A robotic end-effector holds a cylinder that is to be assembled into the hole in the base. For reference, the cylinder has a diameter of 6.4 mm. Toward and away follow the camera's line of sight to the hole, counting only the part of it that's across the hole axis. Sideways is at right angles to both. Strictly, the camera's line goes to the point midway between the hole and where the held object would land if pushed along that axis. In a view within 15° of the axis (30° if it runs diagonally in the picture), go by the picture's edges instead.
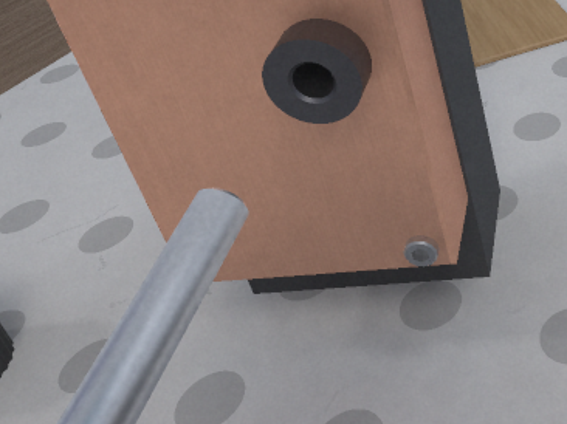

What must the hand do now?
Swing the cylinder's tail end 18 deg to the near side, pivoting on its leading end. Move the cylinder 2.4 mm right and 2.8 mm to the far side. Then slide it straight in.
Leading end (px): (225, 200)
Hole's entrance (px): (312, 83)
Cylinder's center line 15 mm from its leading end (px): (155, 321)
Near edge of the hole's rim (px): (320, 68)
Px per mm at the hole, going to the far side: 5.2
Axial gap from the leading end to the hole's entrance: 31.4 mm
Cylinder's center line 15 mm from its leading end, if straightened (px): (166, 301)
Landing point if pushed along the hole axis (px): (305, 63)
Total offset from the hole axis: 3.6 mm
